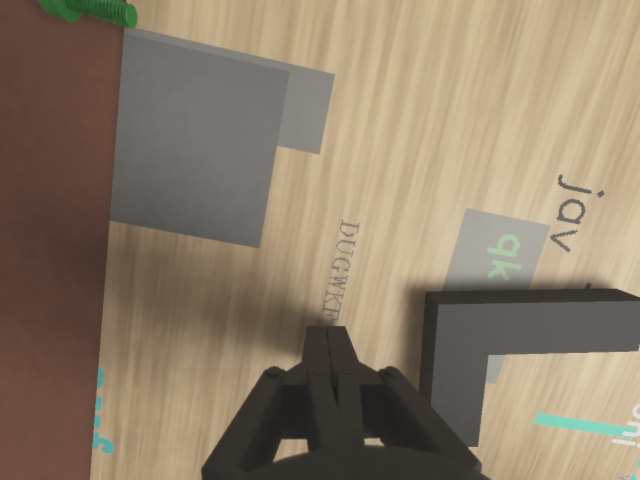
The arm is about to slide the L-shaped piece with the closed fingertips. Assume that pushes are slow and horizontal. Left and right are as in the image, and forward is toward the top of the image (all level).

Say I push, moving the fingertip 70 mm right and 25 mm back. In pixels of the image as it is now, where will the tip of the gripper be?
[467, 390]

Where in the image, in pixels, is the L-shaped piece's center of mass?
[501, 345]

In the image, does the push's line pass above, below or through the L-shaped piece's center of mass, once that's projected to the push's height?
Below it

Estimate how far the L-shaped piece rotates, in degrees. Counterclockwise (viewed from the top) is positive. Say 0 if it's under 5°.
20

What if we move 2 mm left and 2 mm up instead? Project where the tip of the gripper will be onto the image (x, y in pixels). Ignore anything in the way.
[322, 349]
